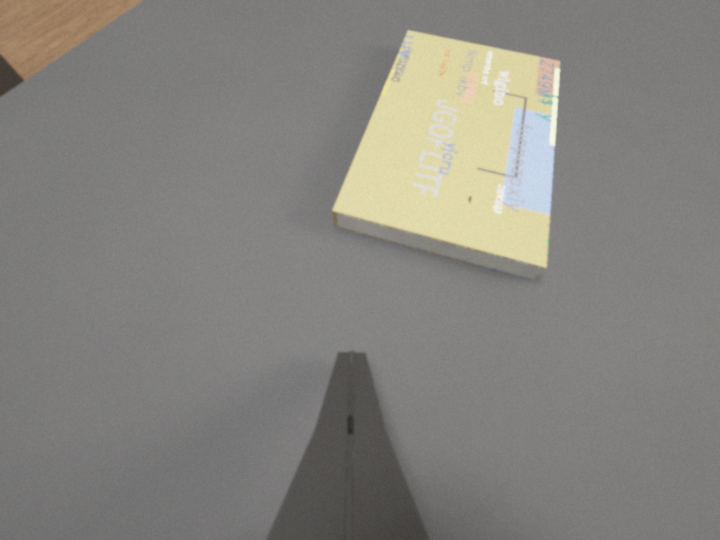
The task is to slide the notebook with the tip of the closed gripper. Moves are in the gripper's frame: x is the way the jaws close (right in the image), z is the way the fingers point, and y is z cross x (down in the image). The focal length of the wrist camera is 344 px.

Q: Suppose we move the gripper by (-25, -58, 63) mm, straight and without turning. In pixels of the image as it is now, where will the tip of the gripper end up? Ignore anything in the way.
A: (301, 167)

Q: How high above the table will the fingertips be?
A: 16 mm

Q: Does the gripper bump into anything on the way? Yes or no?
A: No

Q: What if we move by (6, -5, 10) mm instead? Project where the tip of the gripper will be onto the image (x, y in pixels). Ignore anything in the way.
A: (368, 333)

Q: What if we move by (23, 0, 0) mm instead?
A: (413, 360)
